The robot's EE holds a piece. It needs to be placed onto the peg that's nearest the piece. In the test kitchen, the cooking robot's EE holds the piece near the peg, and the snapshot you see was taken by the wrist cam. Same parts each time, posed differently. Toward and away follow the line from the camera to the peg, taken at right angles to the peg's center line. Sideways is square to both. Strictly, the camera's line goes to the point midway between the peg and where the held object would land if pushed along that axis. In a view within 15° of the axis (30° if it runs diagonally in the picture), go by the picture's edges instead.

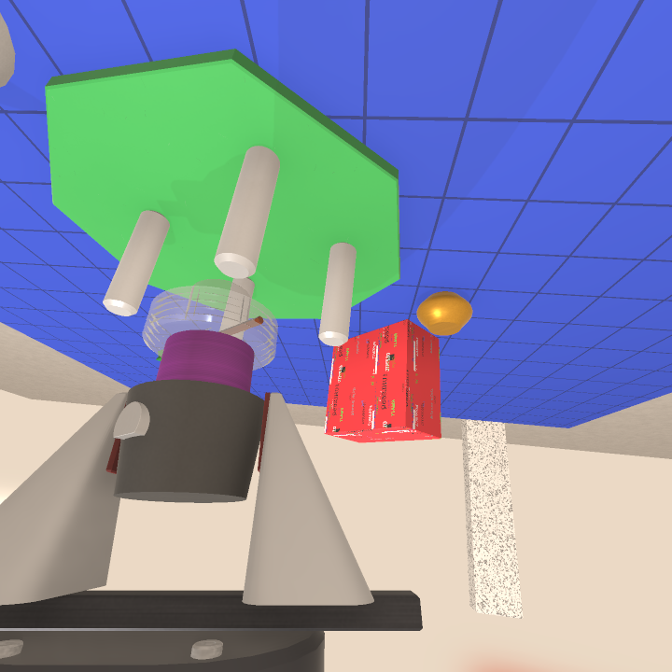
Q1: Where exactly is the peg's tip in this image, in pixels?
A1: x=233, y=270
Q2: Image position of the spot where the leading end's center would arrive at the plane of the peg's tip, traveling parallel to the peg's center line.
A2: x=229, y=269
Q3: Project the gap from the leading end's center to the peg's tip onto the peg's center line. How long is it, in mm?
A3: 11 mm

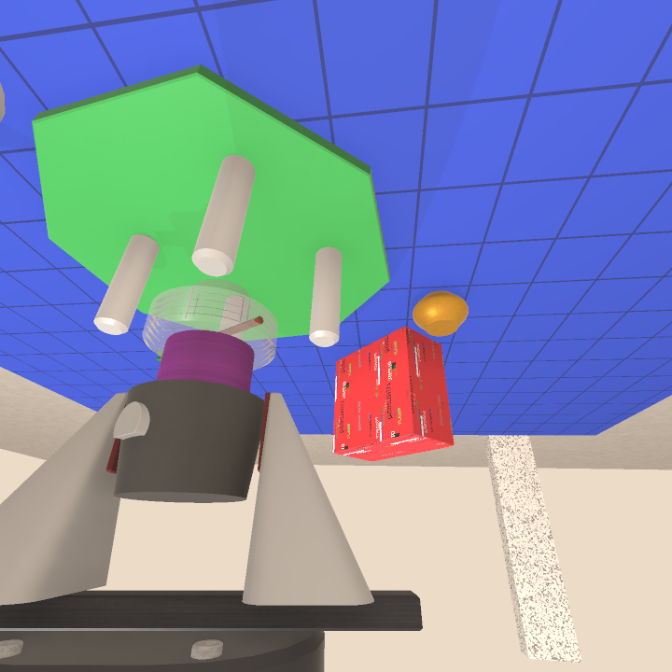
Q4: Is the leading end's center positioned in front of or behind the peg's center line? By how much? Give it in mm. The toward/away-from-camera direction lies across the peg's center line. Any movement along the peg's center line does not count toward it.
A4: 3 mm in front
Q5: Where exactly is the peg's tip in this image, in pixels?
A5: x=211, y=267
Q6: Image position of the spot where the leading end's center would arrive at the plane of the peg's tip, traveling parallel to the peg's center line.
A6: x=228, y=267
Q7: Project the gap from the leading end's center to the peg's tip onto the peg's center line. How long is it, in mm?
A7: 13 mm

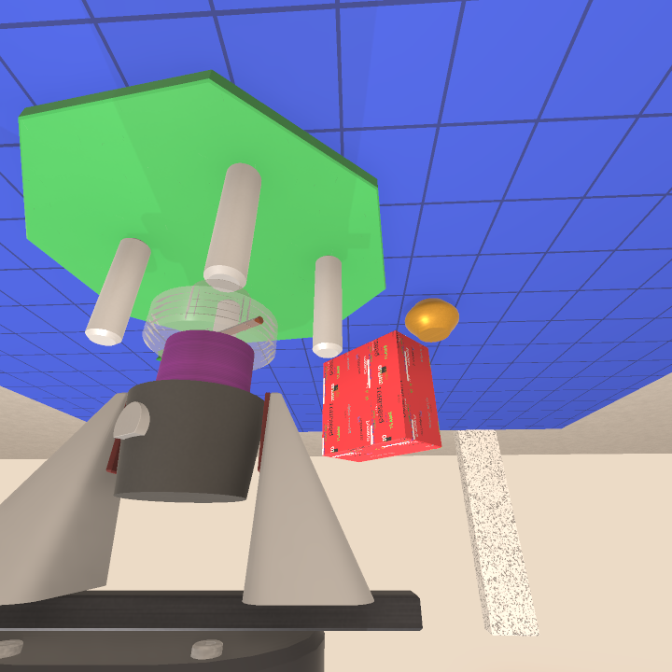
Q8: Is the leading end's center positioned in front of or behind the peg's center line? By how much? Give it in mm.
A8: 0 mm
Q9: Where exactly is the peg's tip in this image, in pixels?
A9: x=224, y=283
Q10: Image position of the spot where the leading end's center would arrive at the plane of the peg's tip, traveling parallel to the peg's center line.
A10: x=224, y=283
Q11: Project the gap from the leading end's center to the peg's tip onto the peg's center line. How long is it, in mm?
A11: 5 mm

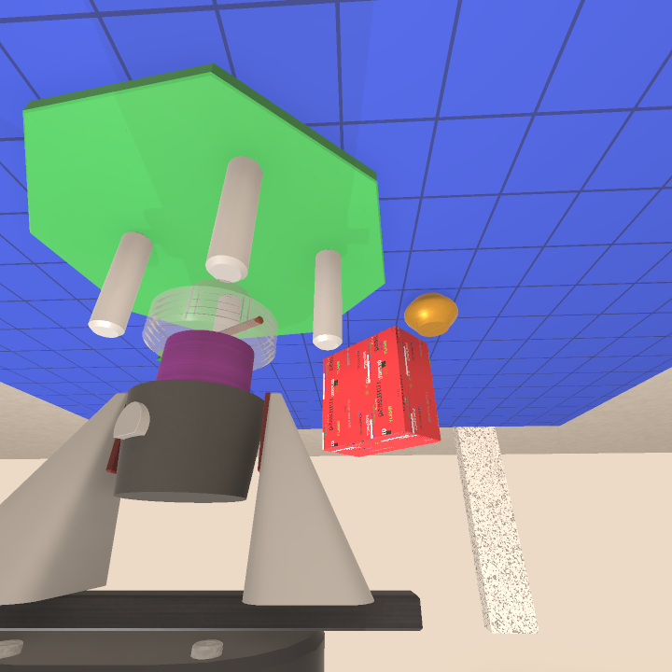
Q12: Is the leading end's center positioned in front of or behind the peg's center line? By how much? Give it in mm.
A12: 0 mm
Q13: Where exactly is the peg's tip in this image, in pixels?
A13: x=226, y=273
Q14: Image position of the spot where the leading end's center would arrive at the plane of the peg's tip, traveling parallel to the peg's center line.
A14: x=226, y=273
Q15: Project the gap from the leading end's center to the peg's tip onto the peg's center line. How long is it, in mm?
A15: 10 mm

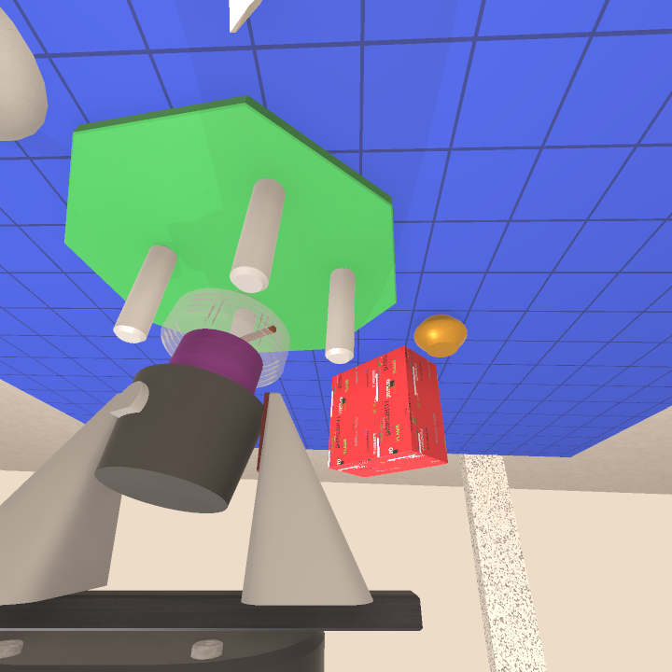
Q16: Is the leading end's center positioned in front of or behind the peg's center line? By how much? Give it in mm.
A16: 0 mm
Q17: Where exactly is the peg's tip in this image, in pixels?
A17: x=248, y=284
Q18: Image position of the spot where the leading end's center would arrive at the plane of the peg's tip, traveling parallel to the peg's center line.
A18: x=248, y=284
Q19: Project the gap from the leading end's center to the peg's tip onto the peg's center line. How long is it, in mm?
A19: 13 mm

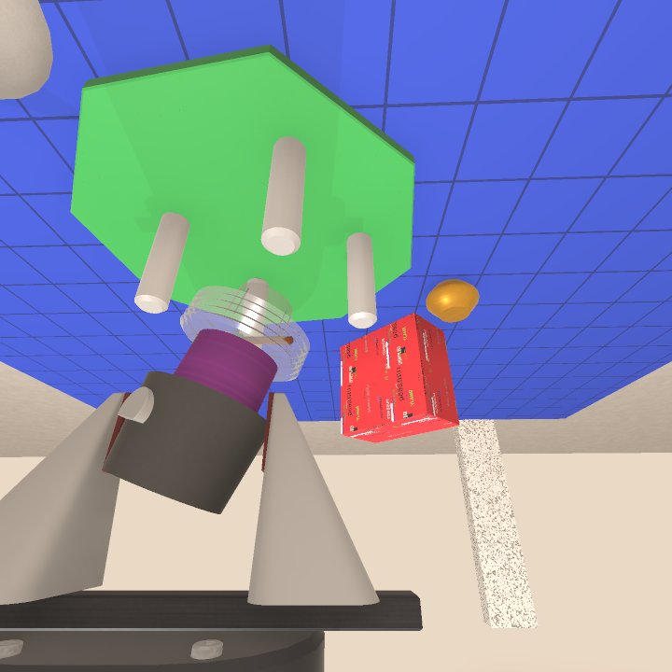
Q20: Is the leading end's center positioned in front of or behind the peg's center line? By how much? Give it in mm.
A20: 1 mm behind
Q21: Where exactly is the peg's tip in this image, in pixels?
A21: x=280, y=245
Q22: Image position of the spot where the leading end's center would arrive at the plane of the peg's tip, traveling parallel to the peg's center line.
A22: x=272, y=246
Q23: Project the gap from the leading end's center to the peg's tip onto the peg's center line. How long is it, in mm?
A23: 24 mm

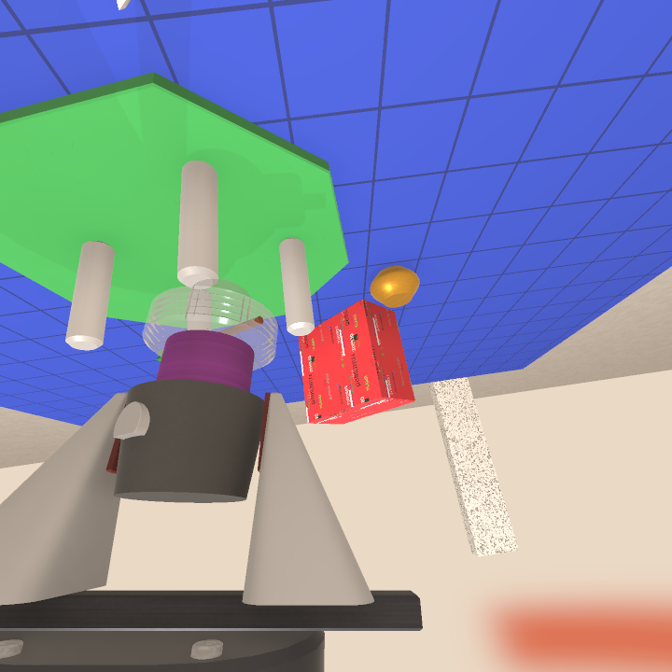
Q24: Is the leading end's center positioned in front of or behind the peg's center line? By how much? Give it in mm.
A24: 11 mm in front
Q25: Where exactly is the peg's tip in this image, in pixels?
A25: x=198, y=282
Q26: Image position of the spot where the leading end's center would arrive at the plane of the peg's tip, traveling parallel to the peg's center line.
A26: x=221, y=265
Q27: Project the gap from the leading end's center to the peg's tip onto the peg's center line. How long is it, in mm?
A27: 12 mm

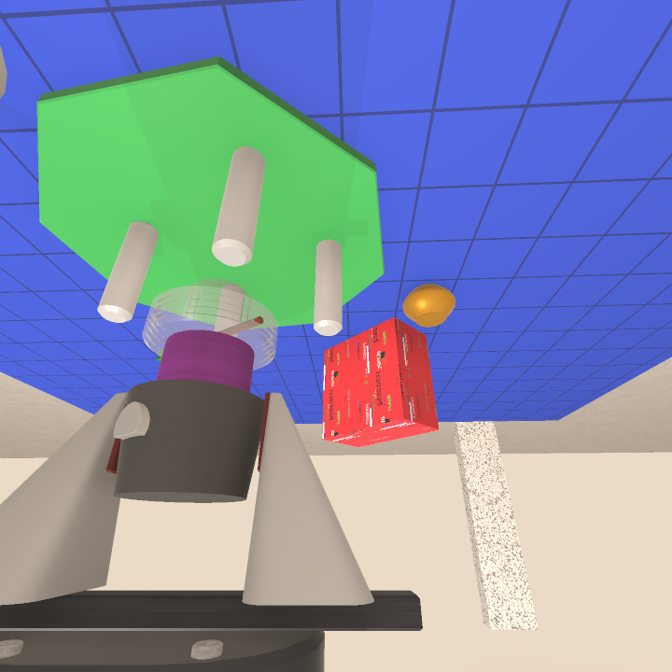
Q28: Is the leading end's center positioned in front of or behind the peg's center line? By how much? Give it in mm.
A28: 2 mm in front
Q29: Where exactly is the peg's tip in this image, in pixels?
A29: x=231, y=257
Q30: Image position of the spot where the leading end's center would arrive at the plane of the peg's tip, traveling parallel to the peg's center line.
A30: x=229, y=253
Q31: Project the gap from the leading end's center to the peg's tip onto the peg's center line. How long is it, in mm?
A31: 19 mm
